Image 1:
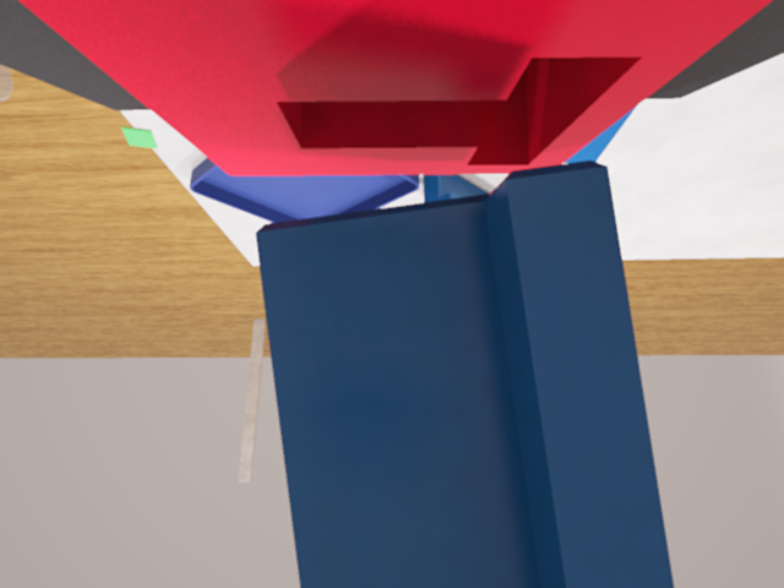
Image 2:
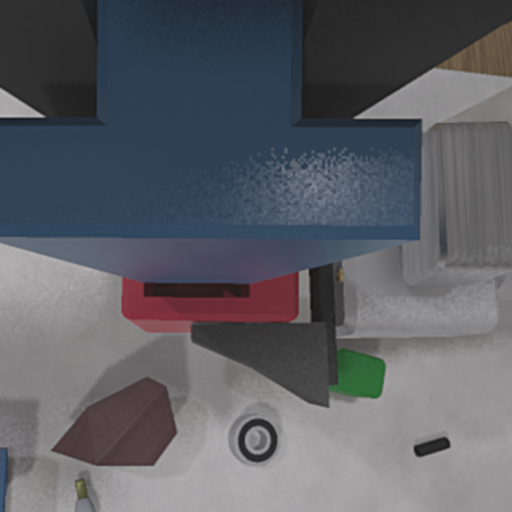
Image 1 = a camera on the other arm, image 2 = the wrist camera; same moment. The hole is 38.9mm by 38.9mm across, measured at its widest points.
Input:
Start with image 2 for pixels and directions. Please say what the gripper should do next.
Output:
Swing the held item's rear end 7.3° up in the image, pivoting on its leading end. Move the held item 3.3 mm down in the image. Then push it straight in.

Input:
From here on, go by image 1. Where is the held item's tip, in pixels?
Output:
[407, 215]

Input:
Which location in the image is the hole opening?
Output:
[430, 127]

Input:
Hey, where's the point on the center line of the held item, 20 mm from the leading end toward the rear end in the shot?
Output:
[427, 359]

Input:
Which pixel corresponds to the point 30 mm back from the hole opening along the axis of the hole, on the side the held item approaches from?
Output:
[432, 343]

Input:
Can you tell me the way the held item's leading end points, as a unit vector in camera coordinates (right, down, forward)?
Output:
[-0.14, -0.99, 0.04]

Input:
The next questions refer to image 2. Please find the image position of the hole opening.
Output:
[197, 245]

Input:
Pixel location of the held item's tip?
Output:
[197, 227]

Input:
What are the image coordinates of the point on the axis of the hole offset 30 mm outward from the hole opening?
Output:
[197, 223]

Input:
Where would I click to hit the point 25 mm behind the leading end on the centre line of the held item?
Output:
[197, 217]

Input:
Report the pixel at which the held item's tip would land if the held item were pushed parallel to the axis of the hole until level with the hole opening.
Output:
[197, 236]

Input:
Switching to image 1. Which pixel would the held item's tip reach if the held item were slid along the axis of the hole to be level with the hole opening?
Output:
[406, 127]
